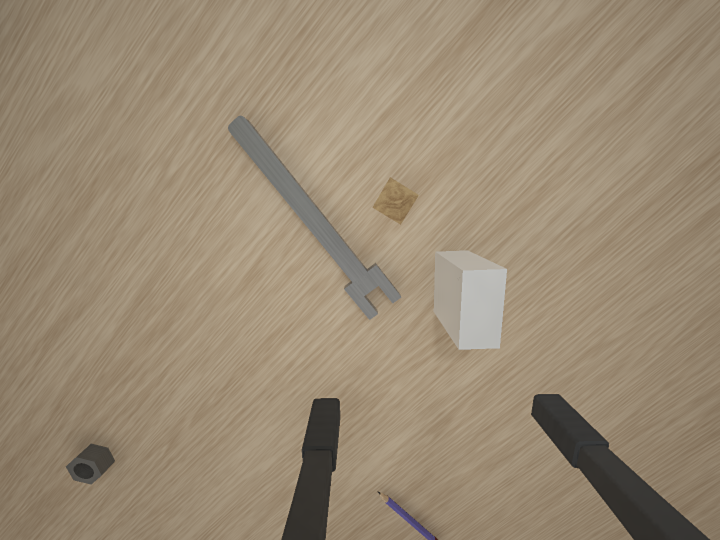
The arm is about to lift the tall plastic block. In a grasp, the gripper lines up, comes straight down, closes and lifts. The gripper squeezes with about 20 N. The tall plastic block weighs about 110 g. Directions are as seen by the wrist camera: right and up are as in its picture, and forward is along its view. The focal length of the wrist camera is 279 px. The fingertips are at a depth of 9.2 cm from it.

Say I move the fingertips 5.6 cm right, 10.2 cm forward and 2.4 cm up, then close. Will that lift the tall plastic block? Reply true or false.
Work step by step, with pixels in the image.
Open fingertips: [431, 301] and [522, 299]
Their height above the table: 6.5 cm
Way in: clear.
The fingers overlap it by 0.4 cm from their tips.
Width at the pads: 2.8 cm
Once gripped, the pads press on it head-on.
Weight: about 110 g
Center of mass: [463, 294], 0.6 cm horizontally from the middle of where it's gripped
The pads can hold that.
Answer: true
